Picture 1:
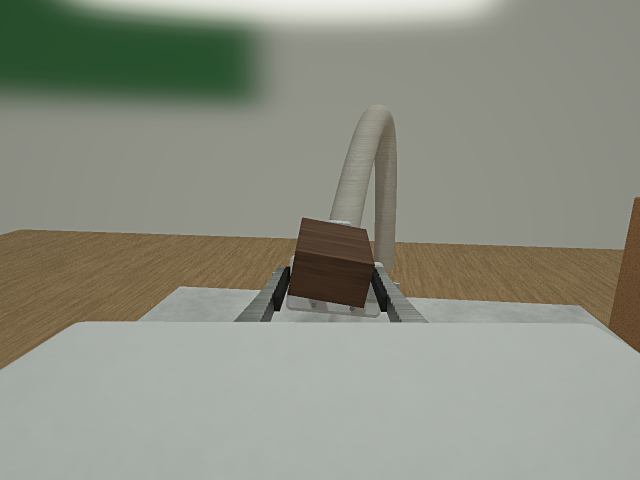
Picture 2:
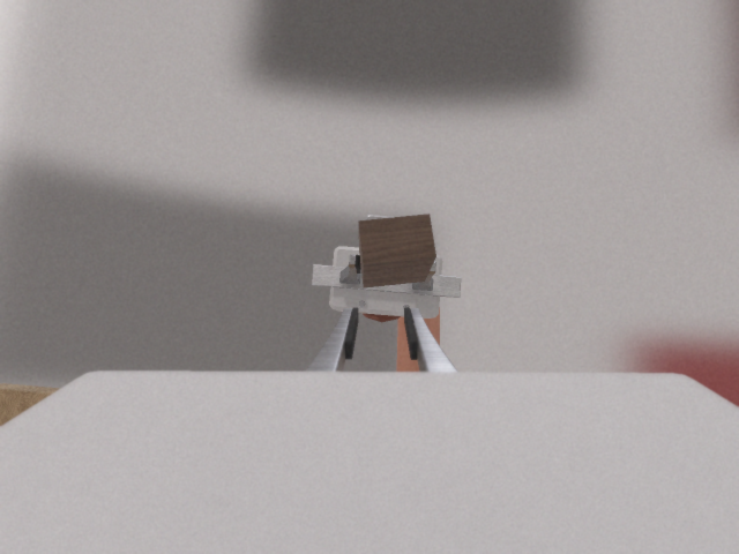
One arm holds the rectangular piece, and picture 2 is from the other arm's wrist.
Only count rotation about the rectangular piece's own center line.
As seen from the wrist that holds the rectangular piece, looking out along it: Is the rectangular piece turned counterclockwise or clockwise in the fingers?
Clockwise

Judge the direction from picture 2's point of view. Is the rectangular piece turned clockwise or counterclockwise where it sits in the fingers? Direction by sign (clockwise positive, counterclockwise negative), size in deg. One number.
-11

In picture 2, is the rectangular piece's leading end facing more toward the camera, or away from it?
Toward
